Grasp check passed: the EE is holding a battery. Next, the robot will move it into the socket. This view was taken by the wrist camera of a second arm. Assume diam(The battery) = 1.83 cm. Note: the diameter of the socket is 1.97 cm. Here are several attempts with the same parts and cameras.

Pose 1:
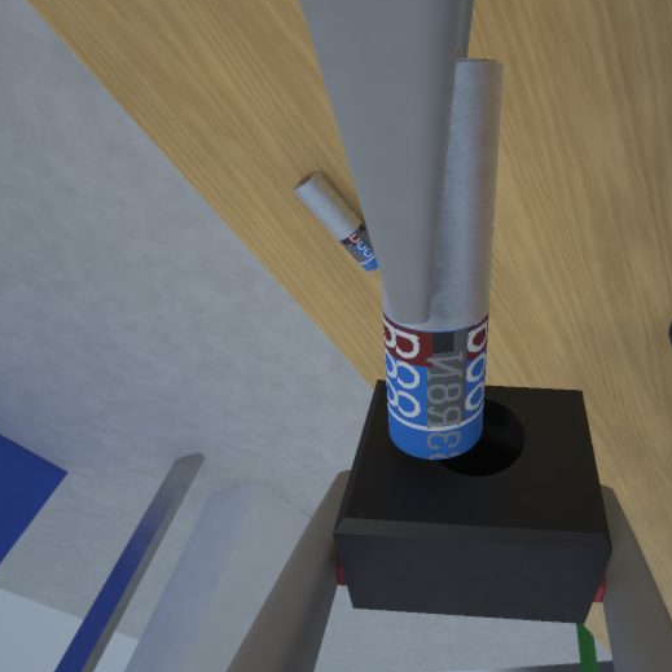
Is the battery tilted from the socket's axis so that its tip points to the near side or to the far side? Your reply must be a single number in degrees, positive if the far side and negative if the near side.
-9.4

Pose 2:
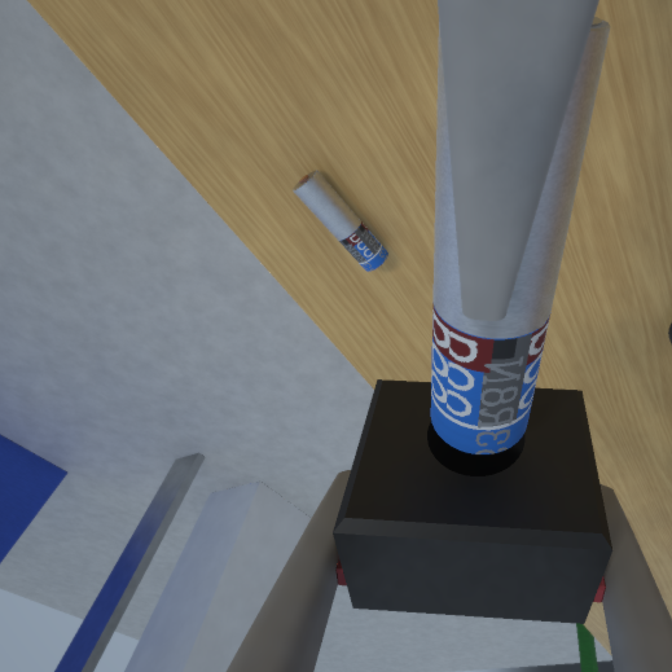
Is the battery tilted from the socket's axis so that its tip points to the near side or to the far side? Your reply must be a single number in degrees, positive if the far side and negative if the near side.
1.1
